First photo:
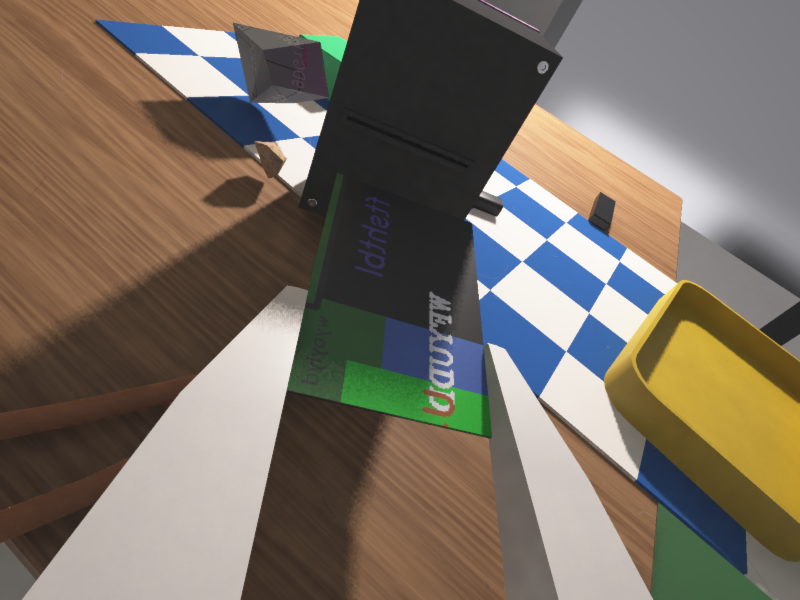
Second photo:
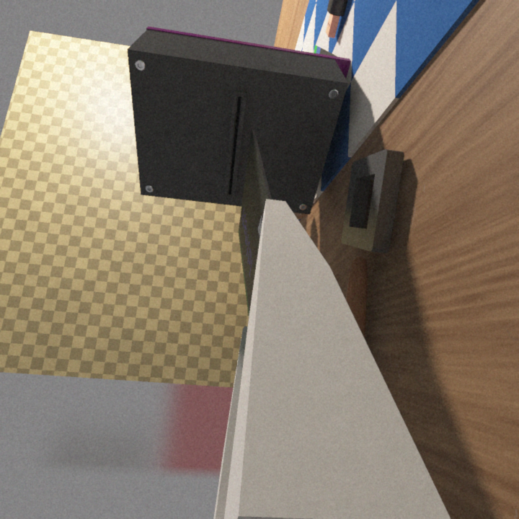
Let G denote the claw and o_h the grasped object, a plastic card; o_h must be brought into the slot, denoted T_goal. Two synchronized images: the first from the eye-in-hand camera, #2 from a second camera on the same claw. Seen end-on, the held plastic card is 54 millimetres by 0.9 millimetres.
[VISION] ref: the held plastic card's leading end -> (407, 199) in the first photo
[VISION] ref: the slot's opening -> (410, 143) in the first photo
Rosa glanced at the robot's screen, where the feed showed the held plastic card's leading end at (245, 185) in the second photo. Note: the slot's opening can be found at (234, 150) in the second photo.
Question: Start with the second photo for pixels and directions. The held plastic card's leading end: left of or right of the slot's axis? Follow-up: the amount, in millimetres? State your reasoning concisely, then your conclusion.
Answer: Leading end at (245, 185), slot at (234, 150)
Gap along the axis ≈ 34.3 mm
Pushed straight in, it lands at (246, 150)
Its miss has a component of 12.4 px right
Scale that way ≈ 1.92 px/mm
Offset = 12.4 / 1.92 = 6.5 mm
So: right, 6.5 mm

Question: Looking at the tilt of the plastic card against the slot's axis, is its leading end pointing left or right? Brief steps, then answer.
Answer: Leading end at (245, 185)
30 mm back along its center line: (252, 227)
If it were straight, that would be at (243, 226)
The difference has a component of 8.9 px right
At about 2.55 px/mm, that's 8.9 / 2.55 = 3.5 mm
Its back end leans asin(3.5 / 30) = 7° that way, so its leading end points left
So: left

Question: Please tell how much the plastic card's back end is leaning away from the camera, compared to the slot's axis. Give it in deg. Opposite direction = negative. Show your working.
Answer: Leading end at (245, 185)
30 mm back along its center line: (252, 227)
If it were straight, that would be at (243, 226)
The difference has a component of 0.3 px away from the camera
At about 2.02 px/mm, that's 0.3 / 2.02 = 0.1 mm
Its back end leans asin(0.1 / 30) = 0° that way
So: 0
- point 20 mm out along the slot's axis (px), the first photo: (410, 165)
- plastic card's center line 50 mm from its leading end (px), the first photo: (400, 302)
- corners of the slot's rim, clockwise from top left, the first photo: (349, 117), (467, 165), (465, 168), (348, 120)
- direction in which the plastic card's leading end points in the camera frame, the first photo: [0.05, -0.76, 0.65]
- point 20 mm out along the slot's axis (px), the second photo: (232, 170)
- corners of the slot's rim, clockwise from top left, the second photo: (237, 98), (241, 99), (231, 194), (228, 193)
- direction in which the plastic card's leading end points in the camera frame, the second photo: [-0.12, -0.69, 0.71]
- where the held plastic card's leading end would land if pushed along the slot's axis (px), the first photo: (406, 158)

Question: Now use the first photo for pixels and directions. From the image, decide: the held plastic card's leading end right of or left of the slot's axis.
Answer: left

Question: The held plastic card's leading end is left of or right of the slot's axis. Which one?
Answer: left
